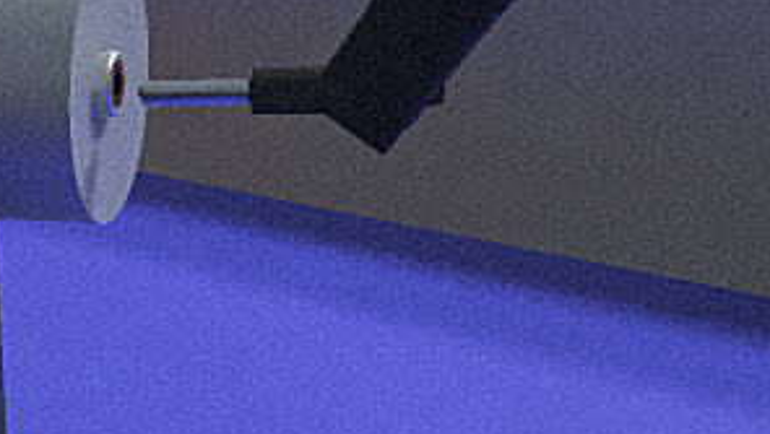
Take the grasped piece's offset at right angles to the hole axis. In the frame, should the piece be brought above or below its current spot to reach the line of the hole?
Above
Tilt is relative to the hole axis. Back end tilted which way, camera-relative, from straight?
Away from the camera.
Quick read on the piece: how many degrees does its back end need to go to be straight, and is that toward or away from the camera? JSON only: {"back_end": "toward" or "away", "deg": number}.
{"back_end": "toward", "deg": 6}
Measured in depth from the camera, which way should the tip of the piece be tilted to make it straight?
Away from the camera
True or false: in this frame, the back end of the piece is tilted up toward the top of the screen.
True
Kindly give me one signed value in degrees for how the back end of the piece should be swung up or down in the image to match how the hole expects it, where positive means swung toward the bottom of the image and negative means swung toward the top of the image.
+2°
